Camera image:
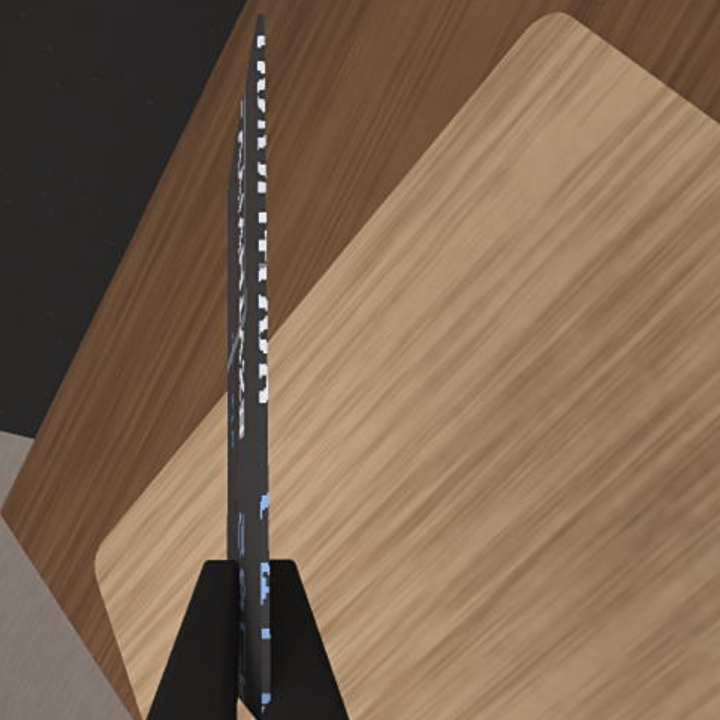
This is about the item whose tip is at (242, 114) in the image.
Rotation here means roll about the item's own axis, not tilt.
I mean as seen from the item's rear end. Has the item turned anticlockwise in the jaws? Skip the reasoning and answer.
No
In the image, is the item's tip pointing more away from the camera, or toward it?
Away
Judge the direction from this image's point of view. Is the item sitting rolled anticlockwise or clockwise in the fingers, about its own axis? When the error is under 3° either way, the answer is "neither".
Clockwise
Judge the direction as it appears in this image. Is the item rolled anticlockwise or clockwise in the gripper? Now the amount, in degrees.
Clockwise, 6°
